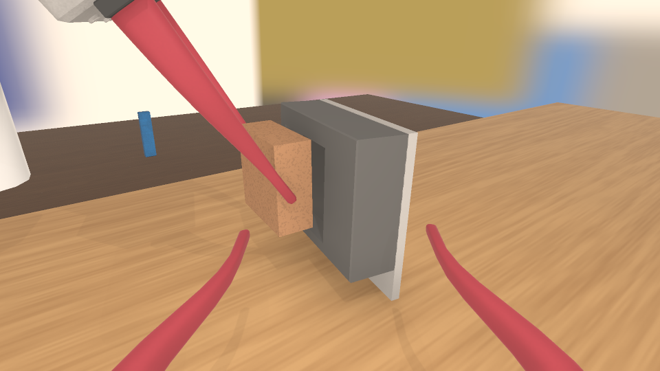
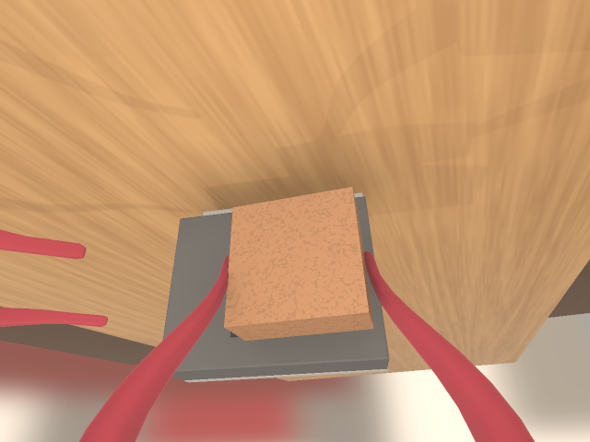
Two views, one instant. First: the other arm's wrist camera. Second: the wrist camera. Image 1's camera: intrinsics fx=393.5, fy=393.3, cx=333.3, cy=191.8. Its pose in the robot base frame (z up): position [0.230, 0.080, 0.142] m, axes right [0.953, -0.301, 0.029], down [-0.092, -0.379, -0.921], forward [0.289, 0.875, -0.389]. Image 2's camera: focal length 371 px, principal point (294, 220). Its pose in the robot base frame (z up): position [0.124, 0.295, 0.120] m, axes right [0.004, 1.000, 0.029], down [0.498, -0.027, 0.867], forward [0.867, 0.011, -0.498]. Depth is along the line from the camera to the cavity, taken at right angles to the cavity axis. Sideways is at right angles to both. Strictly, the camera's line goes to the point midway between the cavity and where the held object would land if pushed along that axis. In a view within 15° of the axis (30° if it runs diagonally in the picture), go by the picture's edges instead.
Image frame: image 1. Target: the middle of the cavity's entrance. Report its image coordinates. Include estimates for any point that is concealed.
(303, 180)
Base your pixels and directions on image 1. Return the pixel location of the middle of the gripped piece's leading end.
(290, 171)
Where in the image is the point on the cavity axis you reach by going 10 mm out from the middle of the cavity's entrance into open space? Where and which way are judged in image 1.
(287, 183)
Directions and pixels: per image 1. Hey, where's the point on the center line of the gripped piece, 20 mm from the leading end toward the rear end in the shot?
(259, 177)
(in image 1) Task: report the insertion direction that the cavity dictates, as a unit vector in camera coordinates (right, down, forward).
[0.89, -0.16, 0.44]
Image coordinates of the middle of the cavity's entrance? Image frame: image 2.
(293, 269)
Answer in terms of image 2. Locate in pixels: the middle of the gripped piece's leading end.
(304, 273)
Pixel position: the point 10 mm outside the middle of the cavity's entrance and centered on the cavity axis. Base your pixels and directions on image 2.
(289, 261)
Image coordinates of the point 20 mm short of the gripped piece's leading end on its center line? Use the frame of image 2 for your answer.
(292, 254)
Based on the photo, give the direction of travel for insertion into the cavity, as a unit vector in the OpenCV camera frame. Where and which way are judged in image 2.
[0.18, 0.49, 0.86]
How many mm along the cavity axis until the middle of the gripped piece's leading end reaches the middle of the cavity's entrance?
5.6 mm
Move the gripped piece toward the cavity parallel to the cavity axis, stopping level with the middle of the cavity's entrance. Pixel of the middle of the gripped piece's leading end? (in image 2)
(306, 278)
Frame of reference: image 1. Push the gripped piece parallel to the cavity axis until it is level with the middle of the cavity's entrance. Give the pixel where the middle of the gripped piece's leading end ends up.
(299, 170)
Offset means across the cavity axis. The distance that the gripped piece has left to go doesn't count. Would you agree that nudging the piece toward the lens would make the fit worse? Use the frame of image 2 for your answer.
Yes
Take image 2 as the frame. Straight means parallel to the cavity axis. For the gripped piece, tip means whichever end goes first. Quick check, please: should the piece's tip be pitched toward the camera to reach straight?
No
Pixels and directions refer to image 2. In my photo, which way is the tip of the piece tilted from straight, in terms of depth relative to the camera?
Toward the camera
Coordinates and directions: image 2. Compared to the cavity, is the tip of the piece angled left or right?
Right.
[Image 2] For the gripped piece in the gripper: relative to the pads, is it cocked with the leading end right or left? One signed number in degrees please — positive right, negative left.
13
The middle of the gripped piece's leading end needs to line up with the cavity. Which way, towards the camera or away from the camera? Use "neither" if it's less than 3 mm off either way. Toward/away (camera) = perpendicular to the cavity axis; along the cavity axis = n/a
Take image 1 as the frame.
Towards
